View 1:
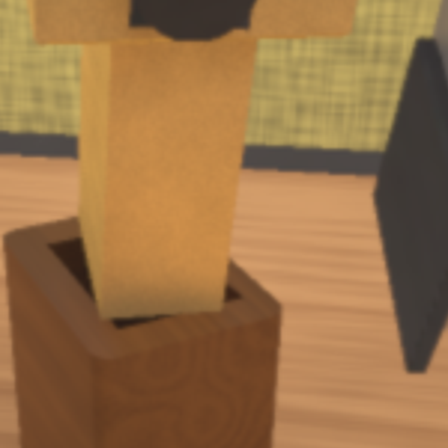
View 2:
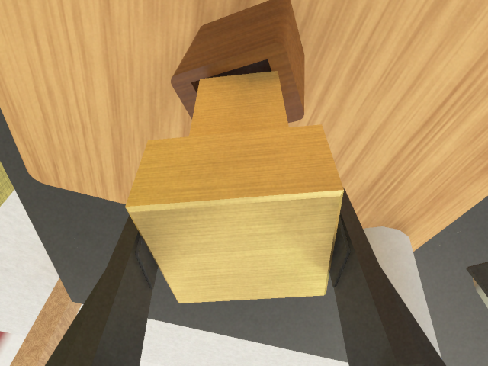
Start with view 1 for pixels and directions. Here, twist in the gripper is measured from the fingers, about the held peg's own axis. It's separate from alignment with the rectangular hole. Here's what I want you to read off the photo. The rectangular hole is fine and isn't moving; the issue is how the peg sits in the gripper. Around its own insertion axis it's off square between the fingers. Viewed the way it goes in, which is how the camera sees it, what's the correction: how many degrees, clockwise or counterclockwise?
6 degrees clockwise

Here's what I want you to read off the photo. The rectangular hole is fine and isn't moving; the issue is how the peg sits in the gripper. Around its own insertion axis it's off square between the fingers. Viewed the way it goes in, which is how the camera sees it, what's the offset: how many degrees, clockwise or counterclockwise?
6 degrees counterclockwise

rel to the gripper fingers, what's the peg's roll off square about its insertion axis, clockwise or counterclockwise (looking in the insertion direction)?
counterclockwise

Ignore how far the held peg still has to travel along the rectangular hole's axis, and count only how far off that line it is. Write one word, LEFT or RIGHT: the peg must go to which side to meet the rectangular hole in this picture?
LEFT

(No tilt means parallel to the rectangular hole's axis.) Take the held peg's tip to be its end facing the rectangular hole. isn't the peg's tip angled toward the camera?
no

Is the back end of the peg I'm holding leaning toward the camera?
Yes.

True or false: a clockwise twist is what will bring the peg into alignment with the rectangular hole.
False

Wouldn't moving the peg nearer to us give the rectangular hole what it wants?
No

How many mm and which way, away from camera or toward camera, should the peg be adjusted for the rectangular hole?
2 mm away from the camera.

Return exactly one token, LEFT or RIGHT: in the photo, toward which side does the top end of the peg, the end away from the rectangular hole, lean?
RIGHT

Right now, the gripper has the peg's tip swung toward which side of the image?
Left
